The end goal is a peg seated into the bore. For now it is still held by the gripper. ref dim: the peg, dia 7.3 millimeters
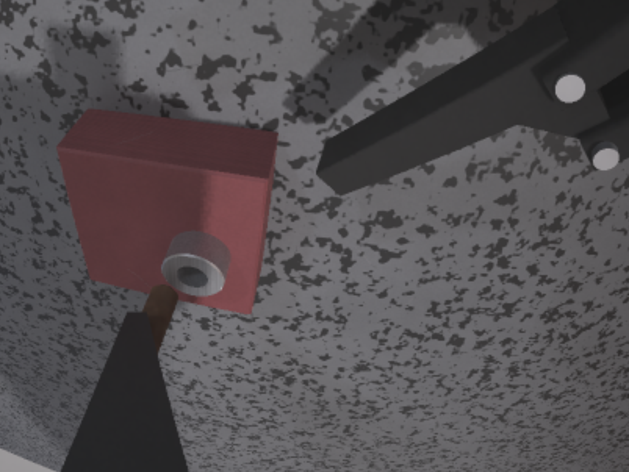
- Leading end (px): (166, 291)
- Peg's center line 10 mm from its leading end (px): (153, 322)
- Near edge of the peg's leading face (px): (168, 285)
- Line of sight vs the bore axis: 54°
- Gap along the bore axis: 0.2 mm
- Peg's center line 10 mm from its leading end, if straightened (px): (153, 322)
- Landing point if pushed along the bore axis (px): (166, 290)
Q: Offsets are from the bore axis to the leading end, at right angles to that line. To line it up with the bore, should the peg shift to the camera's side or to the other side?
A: the camera's side
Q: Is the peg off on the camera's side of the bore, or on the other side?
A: the other side
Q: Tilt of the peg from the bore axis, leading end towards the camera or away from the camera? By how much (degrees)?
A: Away, 1°
